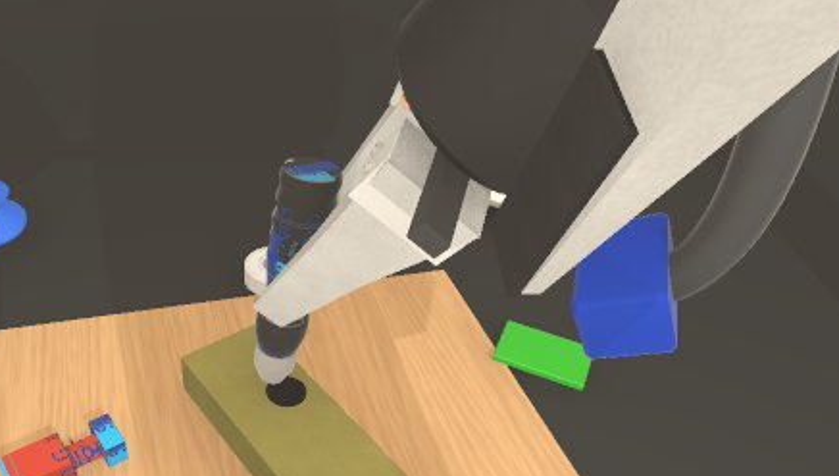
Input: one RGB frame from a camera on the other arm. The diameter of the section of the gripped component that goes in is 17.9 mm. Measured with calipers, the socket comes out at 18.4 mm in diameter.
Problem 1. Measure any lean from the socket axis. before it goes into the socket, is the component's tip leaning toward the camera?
yes
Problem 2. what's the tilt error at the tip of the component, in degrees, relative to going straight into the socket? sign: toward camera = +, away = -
+8.0°
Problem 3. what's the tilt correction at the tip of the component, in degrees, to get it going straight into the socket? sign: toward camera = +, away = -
-8.0°
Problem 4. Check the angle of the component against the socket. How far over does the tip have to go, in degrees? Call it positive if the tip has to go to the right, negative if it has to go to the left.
+5.6°
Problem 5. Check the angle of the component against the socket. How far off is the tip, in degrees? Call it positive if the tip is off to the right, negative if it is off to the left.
-5.6°
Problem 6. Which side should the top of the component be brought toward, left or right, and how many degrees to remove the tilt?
Left, 5.6°
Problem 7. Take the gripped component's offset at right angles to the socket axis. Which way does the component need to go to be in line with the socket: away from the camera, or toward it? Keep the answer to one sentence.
It needs to go toward the camera.
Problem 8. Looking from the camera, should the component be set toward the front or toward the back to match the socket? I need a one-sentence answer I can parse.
It should be set toward the front.
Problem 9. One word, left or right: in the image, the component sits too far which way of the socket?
left
